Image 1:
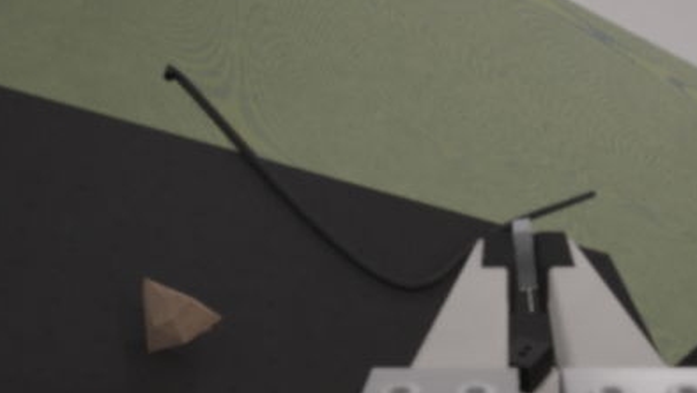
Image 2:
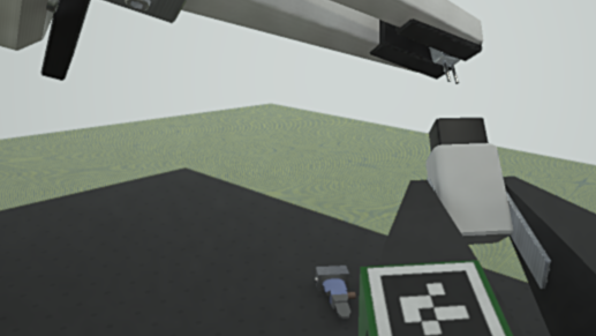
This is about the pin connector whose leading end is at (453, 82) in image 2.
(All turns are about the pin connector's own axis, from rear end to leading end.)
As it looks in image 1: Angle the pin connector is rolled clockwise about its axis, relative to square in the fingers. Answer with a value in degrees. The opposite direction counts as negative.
0
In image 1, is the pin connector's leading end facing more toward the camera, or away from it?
away
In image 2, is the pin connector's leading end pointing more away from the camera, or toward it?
toward
